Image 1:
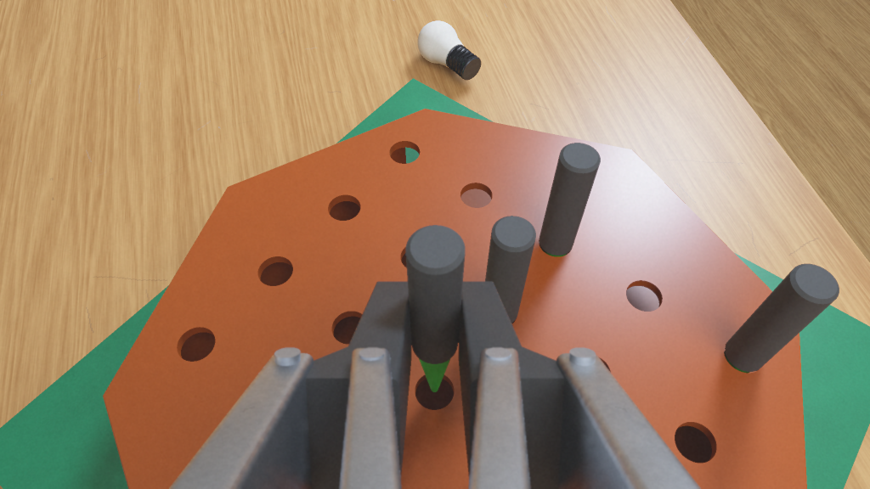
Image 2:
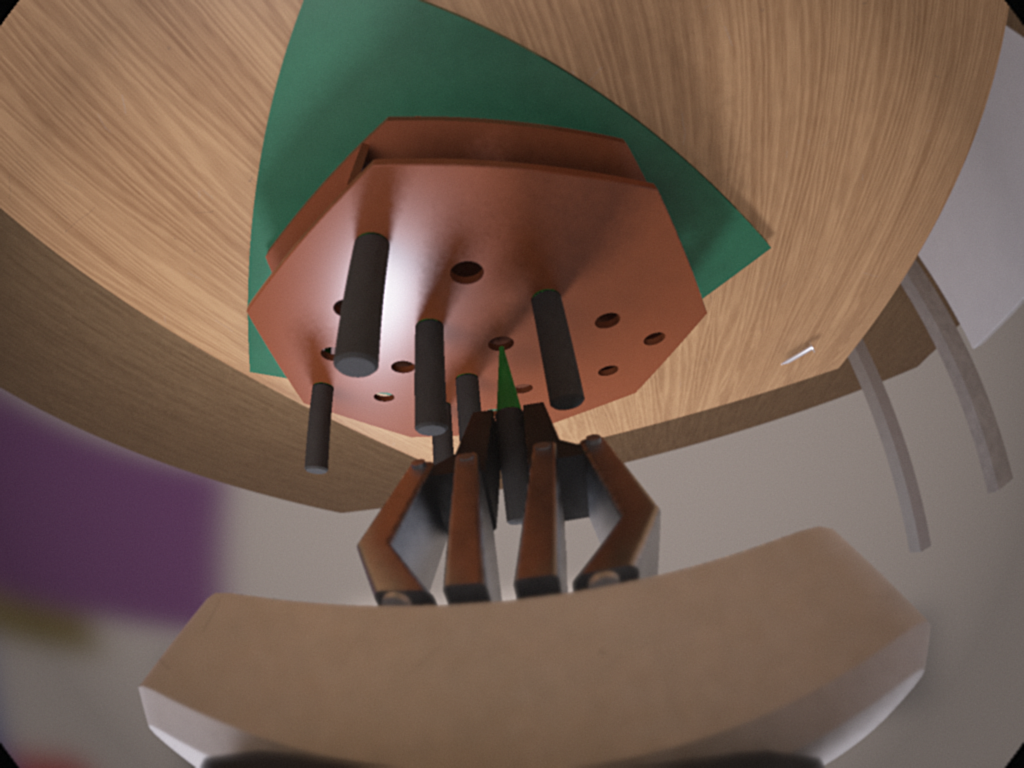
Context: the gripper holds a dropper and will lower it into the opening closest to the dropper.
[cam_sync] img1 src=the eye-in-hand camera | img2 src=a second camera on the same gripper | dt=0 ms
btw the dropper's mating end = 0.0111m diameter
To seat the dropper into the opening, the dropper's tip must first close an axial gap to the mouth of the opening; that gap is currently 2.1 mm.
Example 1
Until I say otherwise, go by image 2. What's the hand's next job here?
It's lined up and straight, so slide it straight in.

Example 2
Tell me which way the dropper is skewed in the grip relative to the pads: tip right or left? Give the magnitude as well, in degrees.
0°
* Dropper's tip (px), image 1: (434, 388)
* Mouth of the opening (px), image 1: (434, 390)
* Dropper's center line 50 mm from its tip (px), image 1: (435, 314)
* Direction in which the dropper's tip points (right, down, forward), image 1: [0.00, 0.56, 0.83]
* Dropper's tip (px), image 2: (501, 347)
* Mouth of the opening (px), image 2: (501, 343)
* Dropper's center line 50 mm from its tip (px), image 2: (513, 449)
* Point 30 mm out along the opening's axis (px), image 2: (508, 401)
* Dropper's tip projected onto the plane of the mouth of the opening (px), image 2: (500, 343)
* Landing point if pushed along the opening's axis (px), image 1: (434, 391)
